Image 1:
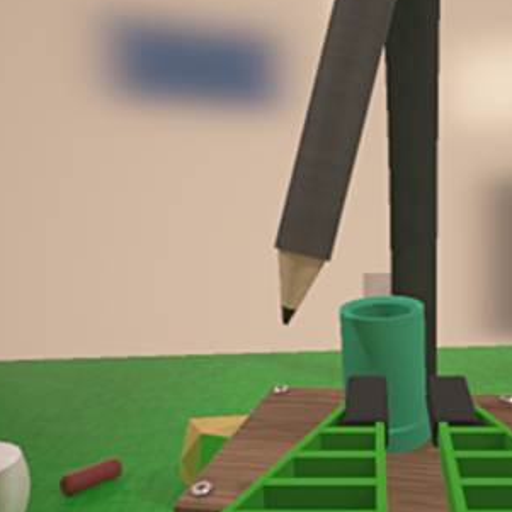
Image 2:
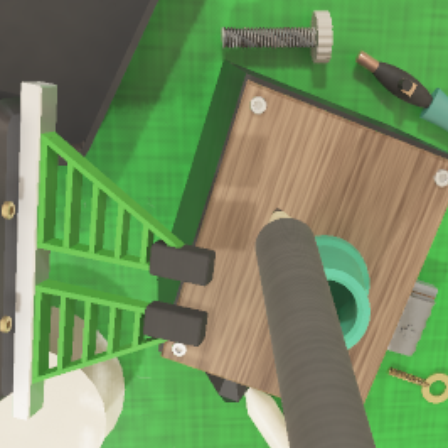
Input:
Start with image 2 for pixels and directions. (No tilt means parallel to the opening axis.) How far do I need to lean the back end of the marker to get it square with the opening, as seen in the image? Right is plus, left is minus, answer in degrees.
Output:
-8°

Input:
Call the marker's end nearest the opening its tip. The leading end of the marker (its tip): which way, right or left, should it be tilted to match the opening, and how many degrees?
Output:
Right, 8°

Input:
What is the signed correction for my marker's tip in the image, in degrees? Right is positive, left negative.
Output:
8°

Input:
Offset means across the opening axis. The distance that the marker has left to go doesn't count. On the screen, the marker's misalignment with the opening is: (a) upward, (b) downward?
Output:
(a) upward

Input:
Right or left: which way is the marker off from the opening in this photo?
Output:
It's off to the left.

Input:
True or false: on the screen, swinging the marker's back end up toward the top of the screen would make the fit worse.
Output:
False
